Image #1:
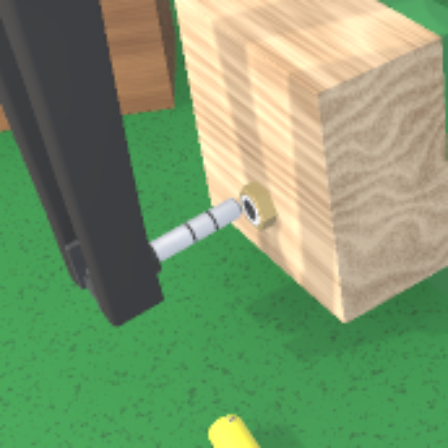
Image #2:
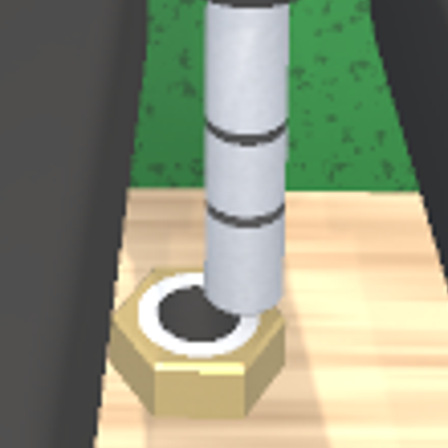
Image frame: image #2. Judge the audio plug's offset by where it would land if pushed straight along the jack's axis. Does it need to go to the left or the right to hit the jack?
left
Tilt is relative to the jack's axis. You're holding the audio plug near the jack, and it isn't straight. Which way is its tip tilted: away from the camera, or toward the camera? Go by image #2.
toward
